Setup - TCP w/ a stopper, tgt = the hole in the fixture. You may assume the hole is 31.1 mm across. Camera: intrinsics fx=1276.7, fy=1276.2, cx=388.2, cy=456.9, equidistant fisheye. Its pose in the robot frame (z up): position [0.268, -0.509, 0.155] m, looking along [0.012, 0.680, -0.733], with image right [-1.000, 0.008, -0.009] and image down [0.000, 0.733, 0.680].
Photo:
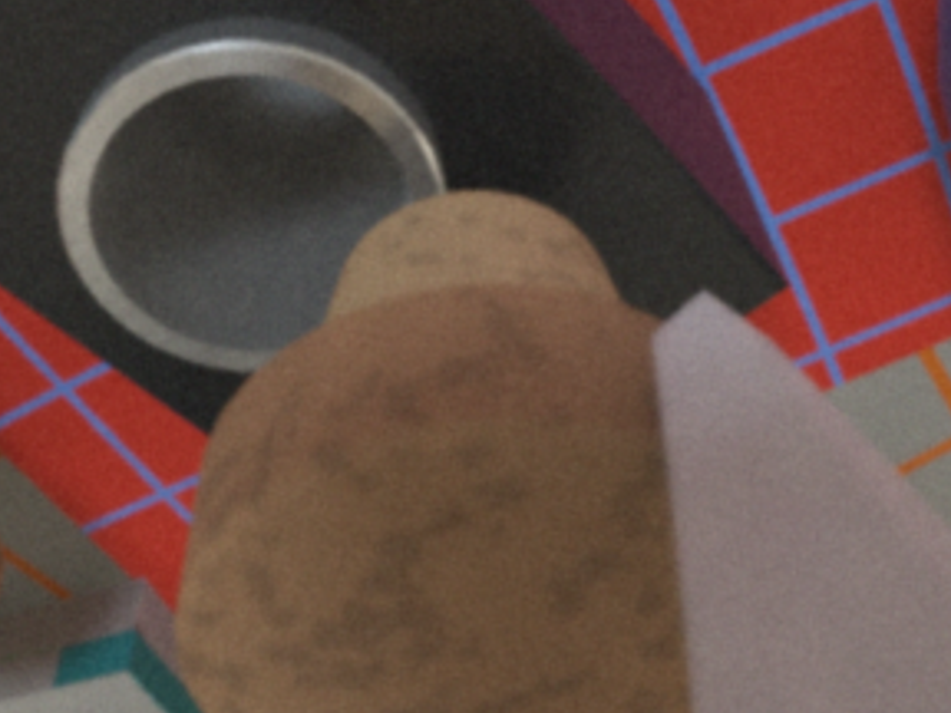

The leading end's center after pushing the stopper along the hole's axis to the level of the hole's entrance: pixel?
[468, 253]
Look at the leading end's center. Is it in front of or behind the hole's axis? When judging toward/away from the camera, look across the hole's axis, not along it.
Behind
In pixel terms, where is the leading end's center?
[472, 309]
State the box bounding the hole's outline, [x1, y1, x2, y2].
[87, 76, 412, 350]
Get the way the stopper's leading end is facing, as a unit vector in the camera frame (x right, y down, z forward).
[0.01, -0.68, 0.74]
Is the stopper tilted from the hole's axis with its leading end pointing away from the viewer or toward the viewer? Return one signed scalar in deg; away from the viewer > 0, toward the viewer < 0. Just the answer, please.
0
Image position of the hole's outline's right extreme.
[413, 229]
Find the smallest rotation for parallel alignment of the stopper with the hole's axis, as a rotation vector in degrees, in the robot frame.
[0, 0, 0]
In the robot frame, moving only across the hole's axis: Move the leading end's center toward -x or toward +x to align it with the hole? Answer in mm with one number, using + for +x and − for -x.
21
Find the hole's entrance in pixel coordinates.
[249, 222]
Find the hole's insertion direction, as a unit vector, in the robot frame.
[0.00, 0.00, -1.00]
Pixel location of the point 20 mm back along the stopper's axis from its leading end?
[483, 460]
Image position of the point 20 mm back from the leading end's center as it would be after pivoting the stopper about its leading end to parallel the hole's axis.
[483, 460]
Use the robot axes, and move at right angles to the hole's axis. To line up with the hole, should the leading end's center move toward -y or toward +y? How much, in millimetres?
4 mm -y
